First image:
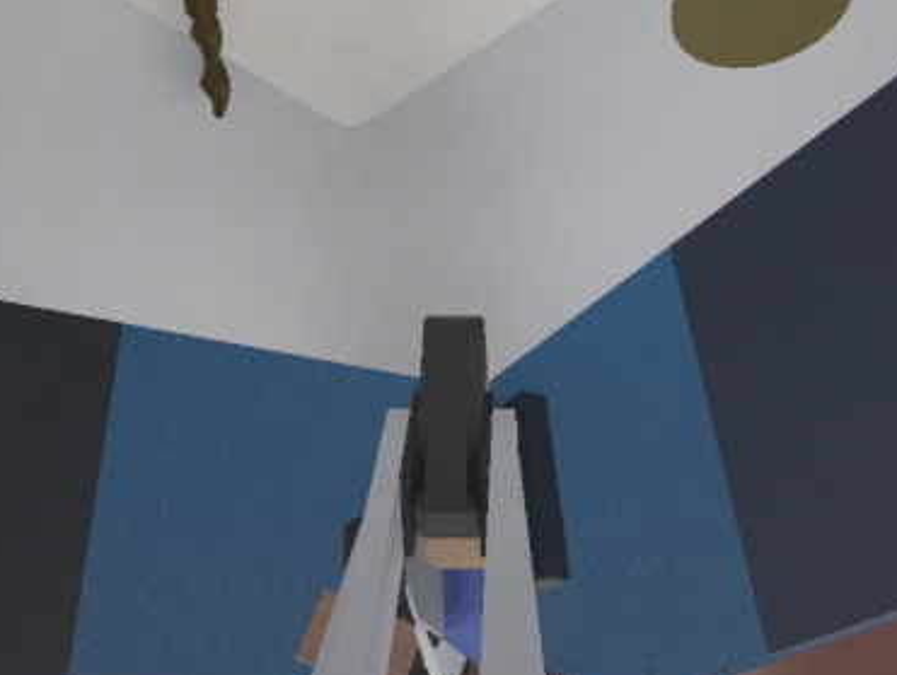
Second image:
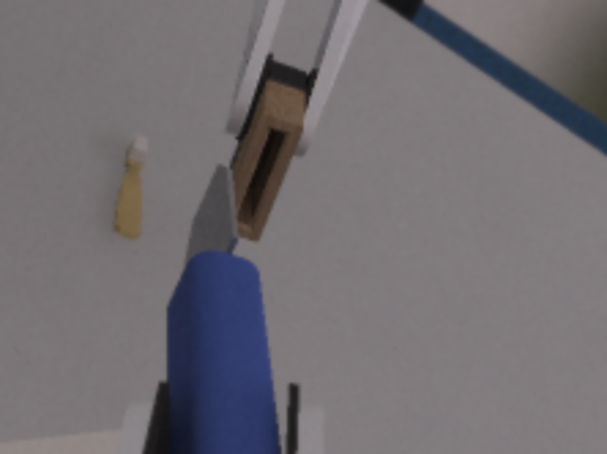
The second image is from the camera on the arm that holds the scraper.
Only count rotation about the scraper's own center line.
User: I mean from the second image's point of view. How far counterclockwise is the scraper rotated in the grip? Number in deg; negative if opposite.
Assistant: -22
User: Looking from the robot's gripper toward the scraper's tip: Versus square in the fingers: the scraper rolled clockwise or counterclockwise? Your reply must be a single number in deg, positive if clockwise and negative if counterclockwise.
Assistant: 22
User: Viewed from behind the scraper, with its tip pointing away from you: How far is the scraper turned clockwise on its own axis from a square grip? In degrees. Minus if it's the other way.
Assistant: 22
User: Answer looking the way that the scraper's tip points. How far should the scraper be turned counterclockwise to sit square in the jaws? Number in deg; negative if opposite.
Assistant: 22
